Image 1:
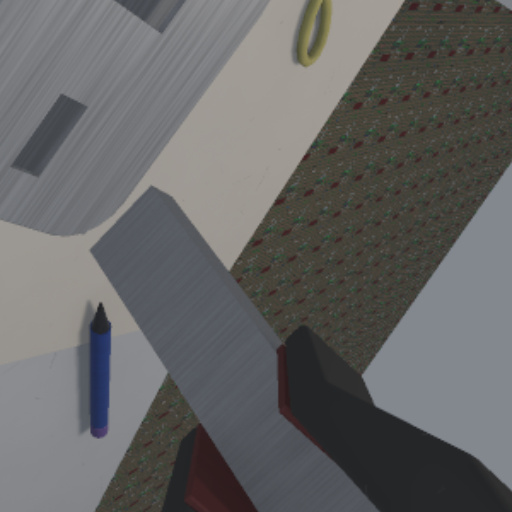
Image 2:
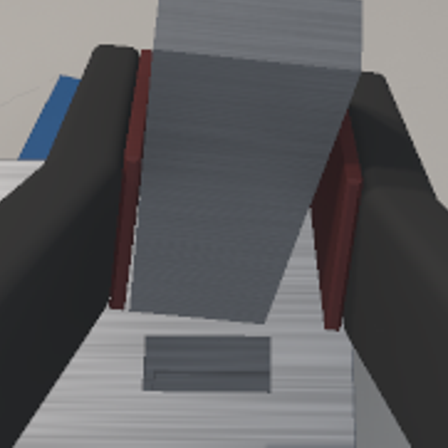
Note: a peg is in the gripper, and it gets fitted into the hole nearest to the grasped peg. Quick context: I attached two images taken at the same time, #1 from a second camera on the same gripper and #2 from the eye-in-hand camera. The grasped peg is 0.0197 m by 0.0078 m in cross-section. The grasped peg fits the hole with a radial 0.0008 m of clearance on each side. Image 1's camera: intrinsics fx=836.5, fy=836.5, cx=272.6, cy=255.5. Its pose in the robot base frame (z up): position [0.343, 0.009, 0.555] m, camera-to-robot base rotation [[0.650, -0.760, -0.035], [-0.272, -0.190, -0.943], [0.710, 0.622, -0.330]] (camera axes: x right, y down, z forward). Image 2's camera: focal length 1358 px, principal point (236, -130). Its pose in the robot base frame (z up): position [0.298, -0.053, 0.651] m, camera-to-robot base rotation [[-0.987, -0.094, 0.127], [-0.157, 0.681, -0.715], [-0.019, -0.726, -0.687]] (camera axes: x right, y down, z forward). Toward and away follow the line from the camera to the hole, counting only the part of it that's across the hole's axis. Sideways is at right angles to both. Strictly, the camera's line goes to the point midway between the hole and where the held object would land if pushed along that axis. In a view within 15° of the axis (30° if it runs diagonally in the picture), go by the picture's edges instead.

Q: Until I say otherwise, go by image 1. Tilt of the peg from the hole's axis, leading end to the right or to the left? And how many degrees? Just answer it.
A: 7 degrees right

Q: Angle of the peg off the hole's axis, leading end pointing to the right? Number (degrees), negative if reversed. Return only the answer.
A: 7

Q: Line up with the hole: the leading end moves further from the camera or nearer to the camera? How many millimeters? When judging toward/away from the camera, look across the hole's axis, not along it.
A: 0 mm

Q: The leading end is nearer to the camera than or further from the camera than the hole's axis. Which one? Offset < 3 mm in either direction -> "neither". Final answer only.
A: neither

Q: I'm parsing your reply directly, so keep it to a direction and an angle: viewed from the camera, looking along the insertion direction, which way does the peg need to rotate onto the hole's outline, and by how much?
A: counterclockwise 3°

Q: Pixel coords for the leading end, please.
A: (131, 223)

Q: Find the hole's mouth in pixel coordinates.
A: (49, 136)

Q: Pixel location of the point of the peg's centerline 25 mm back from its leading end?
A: (188, 304)

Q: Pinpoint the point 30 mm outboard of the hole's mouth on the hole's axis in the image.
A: (119, 209)

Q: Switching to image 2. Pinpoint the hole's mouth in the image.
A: (207, 363)

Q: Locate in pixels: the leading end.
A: (199, 291)

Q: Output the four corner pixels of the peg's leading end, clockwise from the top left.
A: (135, 258), (267, 271), (264, 324), (129, 311)

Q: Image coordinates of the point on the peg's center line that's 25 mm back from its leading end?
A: (212, 233)

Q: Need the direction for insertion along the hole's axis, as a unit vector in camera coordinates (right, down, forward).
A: [0.02, 0.60, 0.80]

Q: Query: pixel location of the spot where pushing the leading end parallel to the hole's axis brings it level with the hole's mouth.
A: (208, 365)

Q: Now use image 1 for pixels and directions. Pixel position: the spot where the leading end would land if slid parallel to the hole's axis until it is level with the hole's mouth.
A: (47, 136)

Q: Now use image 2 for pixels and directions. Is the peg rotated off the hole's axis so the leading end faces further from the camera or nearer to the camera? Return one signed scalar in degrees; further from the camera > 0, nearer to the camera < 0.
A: 4

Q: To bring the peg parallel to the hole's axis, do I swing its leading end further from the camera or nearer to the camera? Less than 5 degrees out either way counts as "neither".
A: neither
